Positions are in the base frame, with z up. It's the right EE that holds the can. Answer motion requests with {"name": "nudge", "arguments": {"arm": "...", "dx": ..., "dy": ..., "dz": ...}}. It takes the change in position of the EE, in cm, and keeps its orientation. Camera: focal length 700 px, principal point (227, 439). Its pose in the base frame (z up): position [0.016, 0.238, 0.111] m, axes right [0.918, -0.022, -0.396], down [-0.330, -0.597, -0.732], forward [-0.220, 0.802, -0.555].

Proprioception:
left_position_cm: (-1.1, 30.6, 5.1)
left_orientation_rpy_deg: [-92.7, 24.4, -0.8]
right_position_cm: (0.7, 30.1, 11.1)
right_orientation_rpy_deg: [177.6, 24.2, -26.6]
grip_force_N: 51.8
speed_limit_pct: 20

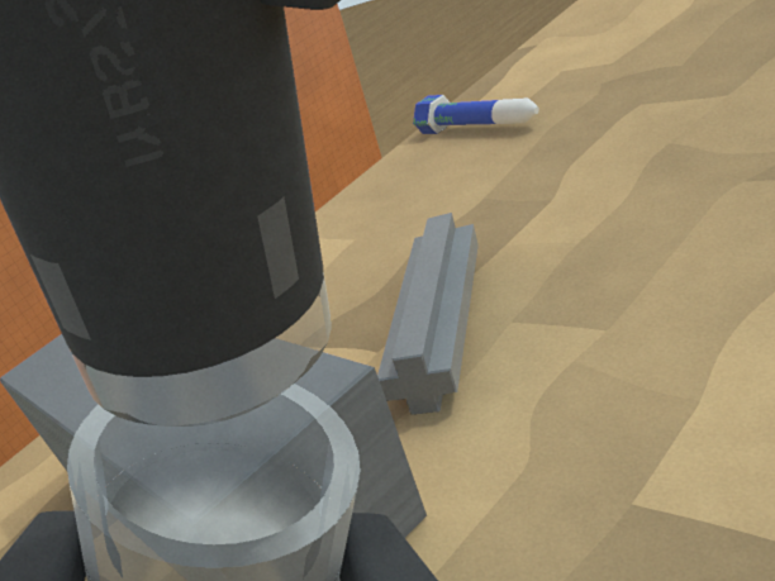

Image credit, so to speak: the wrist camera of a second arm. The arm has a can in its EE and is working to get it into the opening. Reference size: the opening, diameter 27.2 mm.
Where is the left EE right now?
(-1.1, 30.6, 5.1)
